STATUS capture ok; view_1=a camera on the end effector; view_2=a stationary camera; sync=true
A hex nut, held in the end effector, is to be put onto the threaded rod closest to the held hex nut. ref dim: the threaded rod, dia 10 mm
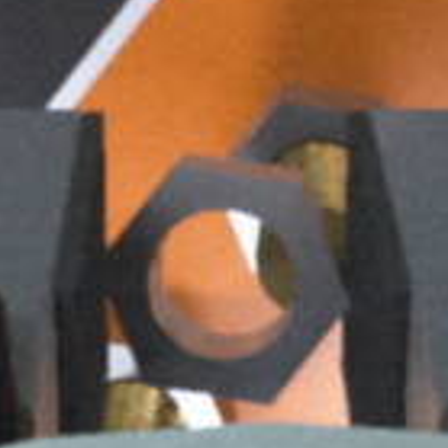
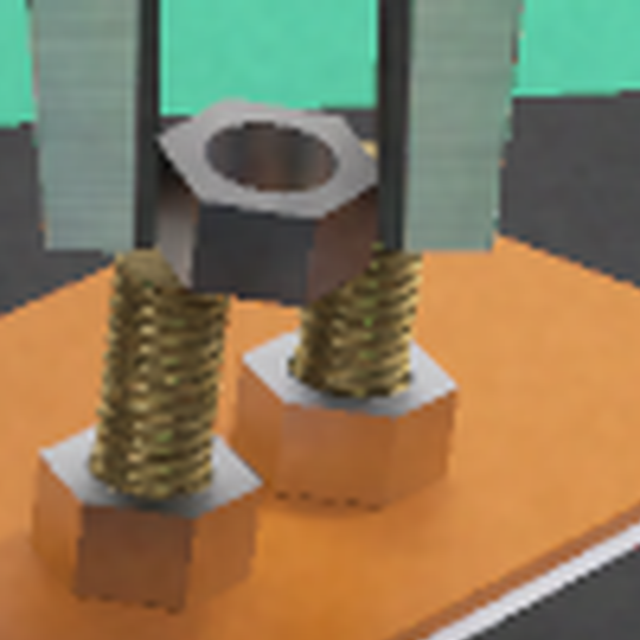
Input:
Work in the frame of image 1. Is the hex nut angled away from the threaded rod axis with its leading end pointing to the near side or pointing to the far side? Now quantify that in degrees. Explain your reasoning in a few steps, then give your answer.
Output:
Leading end at (231, 264)
10 mm back along its center line: (220, 288)
If it were straight, that would be at (222, 308)
The difference has a component of 18.3 px to the near side
At about 13.6 px/mm, that's 18.3 / 13.6 = 1.3 mm
Its rear end leans asin(1.3 / 10) = 7° that way, so its leading end points to the far side
Answer: 7 deg to the far side

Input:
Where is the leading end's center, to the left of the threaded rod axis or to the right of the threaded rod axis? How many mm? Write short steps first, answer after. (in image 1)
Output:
Leading end at (231, 264), threaded rod at (316, 261)
Gap along the axis ≈ 1.3 mm
Pushed straight on, it lands at (232, 259)
Its miss has a component of 83.5 px left
Scale that way ≈ 13.02 px/mm
Offset = 83.5 / 13.02 = 6.4 mm
Answer: 6.4 mm left

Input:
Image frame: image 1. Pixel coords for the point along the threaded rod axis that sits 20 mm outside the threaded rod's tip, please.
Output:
(311, 355)

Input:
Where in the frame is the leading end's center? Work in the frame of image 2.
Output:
(257, 250)

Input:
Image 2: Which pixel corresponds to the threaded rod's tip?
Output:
(174, 258)

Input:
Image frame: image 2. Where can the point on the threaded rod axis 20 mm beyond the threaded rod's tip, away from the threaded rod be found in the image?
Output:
(201, 21)

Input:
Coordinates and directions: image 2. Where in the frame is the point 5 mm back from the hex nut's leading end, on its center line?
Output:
(265, 195)

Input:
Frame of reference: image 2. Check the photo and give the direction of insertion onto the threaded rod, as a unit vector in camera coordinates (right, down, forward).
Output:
[-0.07, 0.82, 0.56]

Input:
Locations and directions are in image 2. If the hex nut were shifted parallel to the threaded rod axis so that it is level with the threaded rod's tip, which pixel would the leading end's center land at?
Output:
(255, 265)

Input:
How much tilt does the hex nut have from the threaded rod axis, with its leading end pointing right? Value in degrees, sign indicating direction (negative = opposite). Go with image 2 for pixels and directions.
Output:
-1

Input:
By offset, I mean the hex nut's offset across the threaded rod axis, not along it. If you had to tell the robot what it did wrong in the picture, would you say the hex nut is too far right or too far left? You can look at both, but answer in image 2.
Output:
I'd say it's too far right.

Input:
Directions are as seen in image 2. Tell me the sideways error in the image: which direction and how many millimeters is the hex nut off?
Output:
Right, 6.4 mm
